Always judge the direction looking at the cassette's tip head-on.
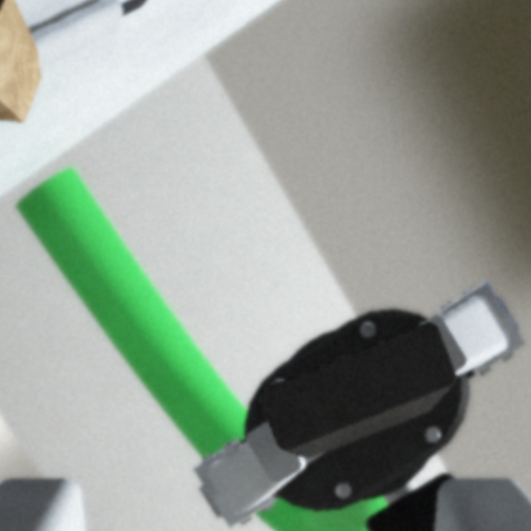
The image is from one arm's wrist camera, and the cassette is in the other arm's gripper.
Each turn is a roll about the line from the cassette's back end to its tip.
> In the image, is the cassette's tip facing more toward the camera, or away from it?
Toward
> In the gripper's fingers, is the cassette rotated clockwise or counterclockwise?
Clockwise
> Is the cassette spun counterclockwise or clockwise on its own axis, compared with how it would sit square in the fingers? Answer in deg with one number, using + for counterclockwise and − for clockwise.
-11
